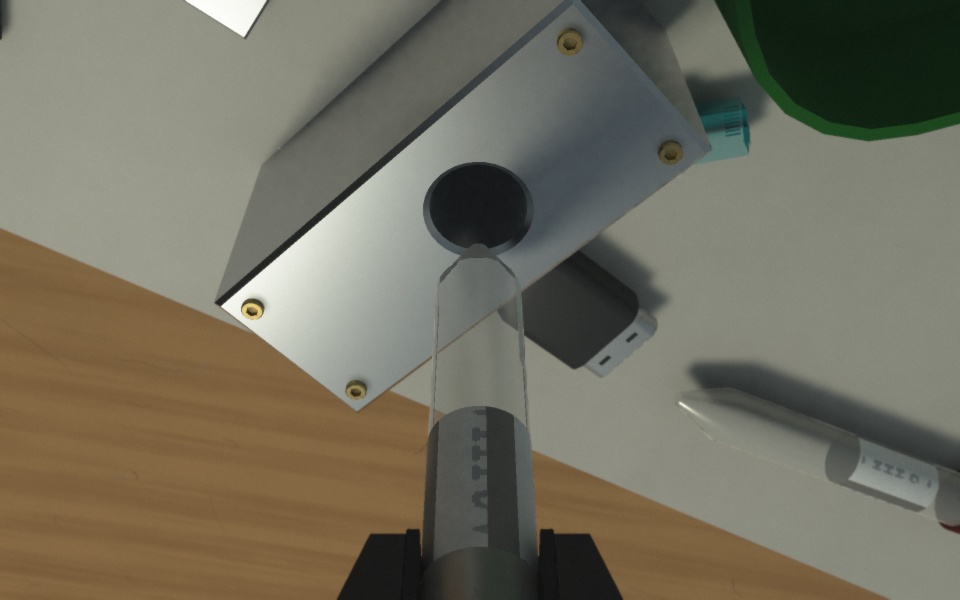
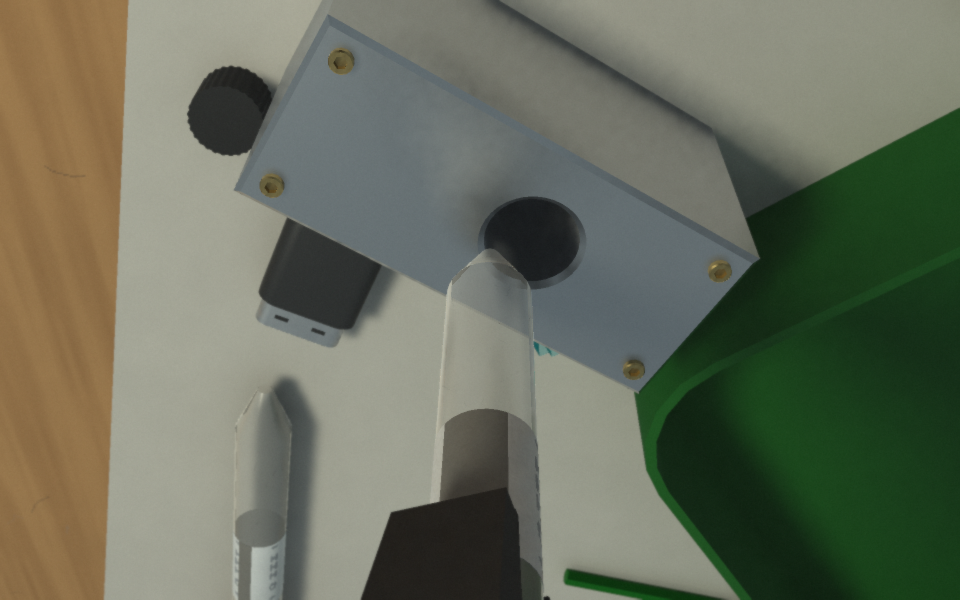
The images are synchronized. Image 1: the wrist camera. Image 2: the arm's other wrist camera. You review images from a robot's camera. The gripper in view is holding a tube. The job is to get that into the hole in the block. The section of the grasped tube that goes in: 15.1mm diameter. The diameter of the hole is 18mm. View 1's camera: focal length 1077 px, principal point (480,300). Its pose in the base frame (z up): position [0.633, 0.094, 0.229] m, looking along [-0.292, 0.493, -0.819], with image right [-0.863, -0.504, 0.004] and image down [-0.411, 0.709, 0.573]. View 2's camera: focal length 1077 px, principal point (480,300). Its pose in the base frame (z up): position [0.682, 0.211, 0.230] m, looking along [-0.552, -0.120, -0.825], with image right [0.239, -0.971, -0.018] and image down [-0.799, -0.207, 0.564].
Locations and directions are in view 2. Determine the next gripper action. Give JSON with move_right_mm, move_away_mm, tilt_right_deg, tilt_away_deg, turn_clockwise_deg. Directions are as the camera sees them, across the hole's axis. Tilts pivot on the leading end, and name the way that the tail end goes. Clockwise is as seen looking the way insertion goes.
{"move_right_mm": 7.8, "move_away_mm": -2.1, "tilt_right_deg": 0, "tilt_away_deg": 0, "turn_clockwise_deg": 0}
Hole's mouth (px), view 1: (478,211)
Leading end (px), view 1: (478,251)
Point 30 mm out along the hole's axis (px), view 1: (478,306)
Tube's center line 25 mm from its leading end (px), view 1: (478,332)
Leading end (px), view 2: (490,257)
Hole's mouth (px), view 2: (531,244)
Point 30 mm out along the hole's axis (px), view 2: (535,340)
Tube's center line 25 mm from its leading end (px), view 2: (488,336)
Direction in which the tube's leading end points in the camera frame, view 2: [0.02, -0.56, 0.83]
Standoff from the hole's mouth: 1 mm
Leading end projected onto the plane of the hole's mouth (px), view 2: (490,254)
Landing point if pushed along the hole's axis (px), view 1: (478,248)

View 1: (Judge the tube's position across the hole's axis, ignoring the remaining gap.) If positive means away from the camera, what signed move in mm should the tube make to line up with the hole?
-8 mm

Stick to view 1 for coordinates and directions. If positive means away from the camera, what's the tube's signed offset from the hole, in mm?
+8 mm
